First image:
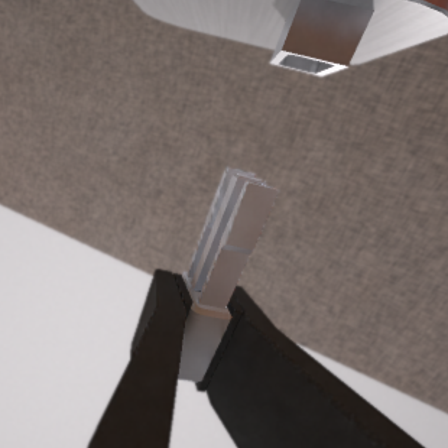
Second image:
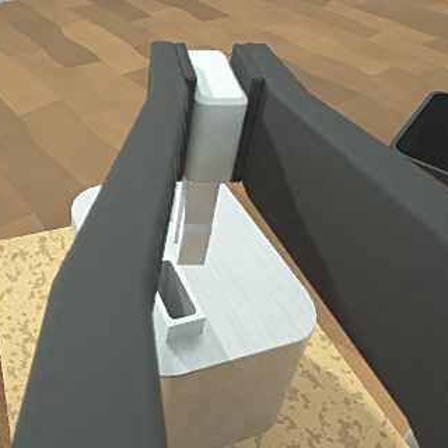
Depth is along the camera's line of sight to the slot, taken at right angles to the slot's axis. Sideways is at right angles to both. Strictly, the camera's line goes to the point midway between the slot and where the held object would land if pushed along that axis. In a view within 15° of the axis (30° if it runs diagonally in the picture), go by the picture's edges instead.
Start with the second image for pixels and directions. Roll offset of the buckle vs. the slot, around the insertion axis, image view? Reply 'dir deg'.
cw 16

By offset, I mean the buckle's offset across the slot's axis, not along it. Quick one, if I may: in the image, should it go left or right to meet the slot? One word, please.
left

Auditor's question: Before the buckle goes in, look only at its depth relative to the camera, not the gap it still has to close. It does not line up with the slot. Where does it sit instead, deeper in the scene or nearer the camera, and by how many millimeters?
Nearer the camera, 0.9 mm

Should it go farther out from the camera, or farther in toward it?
Farther out from the camera, 0.9 mm.

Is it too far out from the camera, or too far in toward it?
Too far in toward the camera, 0.9 mm.
